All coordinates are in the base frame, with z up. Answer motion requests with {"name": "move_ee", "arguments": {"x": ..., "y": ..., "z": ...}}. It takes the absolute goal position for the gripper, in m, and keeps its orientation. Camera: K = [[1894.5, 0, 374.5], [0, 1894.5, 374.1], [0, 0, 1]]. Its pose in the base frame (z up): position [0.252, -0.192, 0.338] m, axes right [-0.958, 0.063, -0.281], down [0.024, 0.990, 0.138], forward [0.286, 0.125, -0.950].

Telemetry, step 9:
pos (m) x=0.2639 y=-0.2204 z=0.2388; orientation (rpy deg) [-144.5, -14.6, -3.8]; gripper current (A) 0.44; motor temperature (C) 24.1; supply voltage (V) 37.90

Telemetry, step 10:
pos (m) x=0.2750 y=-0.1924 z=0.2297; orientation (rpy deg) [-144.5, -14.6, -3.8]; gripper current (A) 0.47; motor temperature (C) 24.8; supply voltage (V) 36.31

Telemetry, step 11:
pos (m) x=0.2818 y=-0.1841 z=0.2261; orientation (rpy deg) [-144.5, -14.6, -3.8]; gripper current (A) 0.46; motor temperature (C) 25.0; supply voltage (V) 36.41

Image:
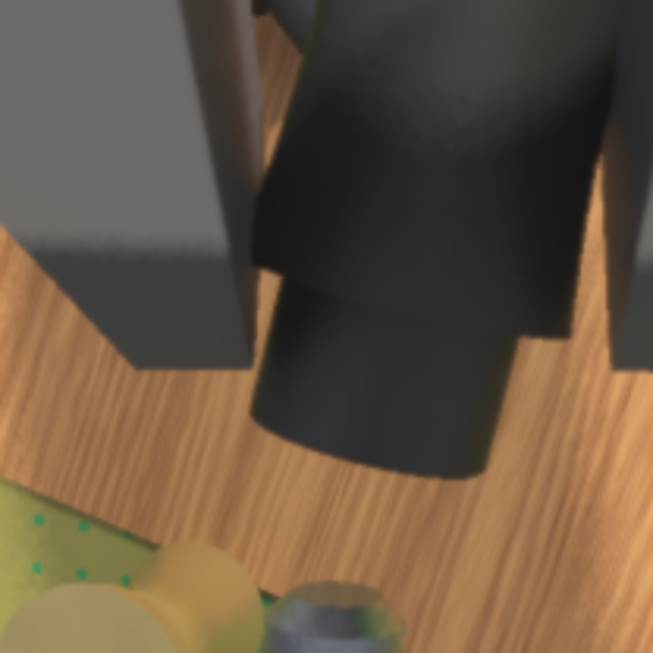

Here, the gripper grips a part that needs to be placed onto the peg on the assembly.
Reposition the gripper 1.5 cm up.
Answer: {"name": "move_ee", "arguments": {"x": 0.2818, "y": -0.1841, "z": 0.2411}}
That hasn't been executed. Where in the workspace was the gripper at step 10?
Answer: x=0.2750 y=-0.1924 z=0.2297
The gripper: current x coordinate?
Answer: 0.2818 m
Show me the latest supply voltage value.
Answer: 36.41 V
